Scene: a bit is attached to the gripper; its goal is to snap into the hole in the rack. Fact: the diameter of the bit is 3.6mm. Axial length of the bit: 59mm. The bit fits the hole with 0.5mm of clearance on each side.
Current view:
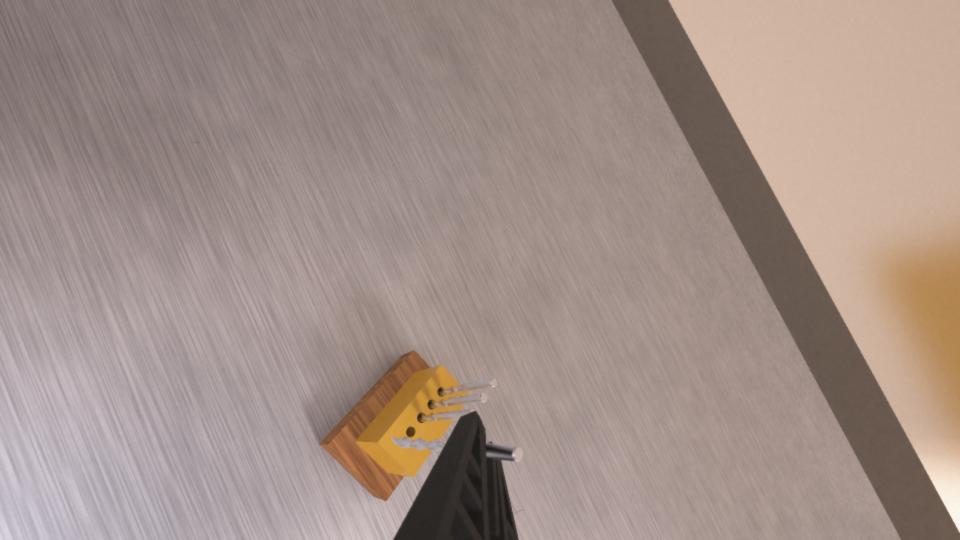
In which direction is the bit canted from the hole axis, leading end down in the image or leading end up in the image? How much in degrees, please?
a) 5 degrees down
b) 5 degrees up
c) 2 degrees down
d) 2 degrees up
d

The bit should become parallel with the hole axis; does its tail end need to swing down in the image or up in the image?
up

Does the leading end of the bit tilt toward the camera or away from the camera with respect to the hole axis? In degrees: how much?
toward, 7 degrees

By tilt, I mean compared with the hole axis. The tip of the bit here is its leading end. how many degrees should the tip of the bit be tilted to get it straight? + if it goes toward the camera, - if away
-7°

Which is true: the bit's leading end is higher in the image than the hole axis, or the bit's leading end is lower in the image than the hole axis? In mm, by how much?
lower, 3.2 mm

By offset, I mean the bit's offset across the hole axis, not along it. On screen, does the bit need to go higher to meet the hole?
Yes

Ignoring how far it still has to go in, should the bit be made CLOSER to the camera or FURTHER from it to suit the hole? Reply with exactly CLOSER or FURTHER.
FURTHER

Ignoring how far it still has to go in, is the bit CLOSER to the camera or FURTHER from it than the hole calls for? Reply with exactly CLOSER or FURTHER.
CLOSER
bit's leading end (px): (395, 440)
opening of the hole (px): (410, 431)
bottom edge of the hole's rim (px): (410, 437)
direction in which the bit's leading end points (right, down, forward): [-0.67, 0.26, 0.69]
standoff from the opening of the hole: 34.3 mm
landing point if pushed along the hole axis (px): (363, 439)
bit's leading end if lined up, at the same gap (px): (448, 431)
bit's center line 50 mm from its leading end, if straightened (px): (473, 443)
